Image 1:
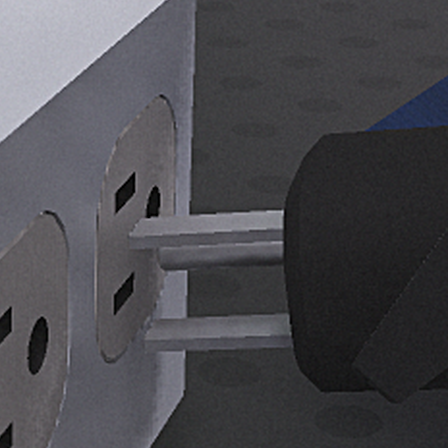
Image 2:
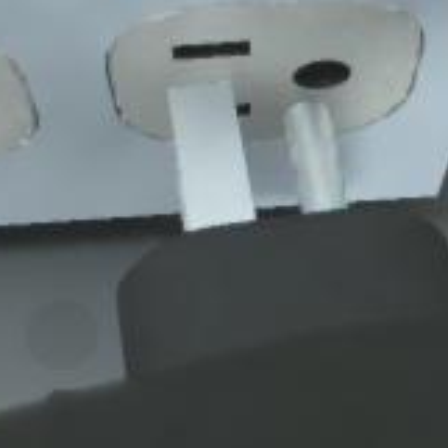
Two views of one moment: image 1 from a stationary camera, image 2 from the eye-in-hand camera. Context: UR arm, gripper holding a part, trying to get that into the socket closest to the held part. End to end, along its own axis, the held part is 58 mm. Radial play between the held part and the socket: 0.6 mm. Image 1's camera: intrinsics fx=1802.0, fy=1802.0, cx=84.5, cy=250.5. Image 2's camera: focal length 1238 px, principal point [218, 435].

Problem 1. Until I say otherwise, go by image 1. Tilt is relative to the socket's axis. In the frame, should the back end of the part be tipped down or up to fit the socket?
down
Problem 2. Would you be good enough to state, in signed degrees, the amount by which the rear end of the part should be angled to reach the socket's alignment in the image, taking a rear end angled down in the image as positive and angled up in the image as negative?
+11°
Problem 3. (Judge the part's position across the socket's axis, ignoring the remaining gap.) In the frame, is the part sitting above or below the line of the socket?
Below
